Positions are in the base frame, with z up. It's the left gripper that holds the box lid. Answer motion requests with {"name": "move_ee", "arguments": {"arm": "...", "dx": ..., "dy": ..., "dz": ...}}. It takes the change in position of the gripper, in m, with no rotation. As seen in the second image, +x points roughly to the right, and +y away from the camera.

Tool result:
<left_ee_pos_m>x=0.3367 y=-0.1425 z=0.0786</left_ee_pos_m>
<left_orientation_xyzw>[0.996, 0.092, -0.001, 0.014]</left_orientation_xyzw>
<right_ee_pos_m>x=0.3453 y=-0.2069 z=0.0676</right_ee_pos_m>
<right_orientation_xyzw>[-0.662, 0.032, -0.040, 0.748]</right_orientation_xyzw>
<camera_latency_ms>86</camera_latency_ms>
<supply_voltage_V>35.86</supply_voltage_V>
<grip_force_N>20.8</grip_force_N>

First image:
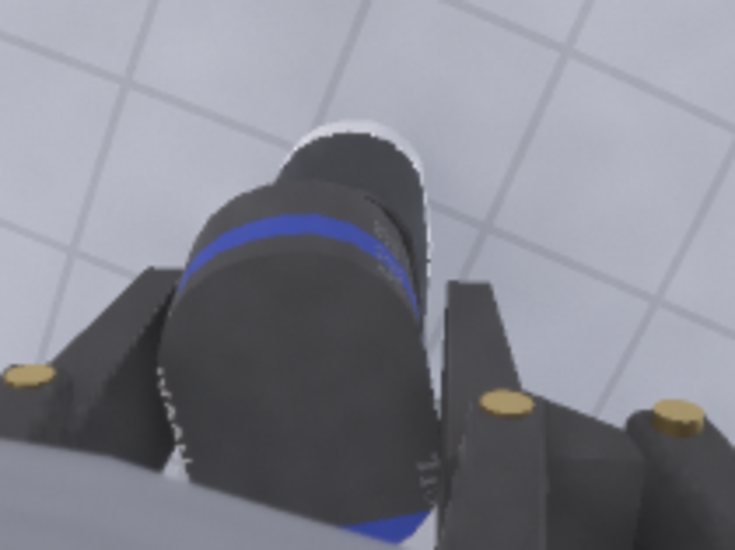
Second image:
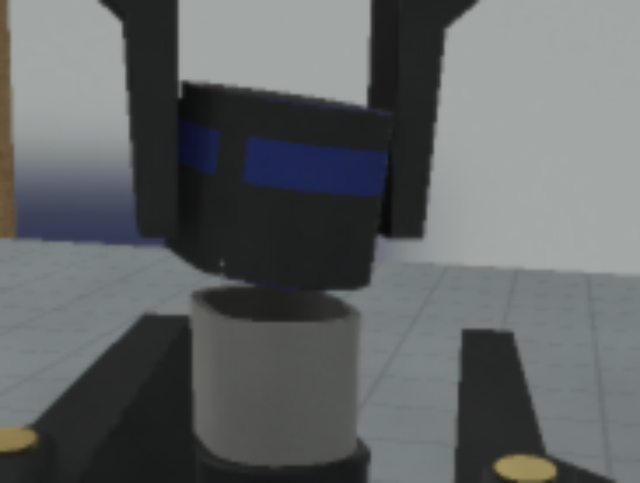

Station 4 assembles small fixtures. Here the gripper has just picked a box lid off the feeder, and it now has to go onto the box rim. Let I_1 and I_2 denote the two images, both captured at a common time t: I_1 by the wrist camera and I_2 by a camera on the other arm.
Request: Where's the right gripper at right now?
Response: x=0.3453 y=-0.2069 z=0.0676
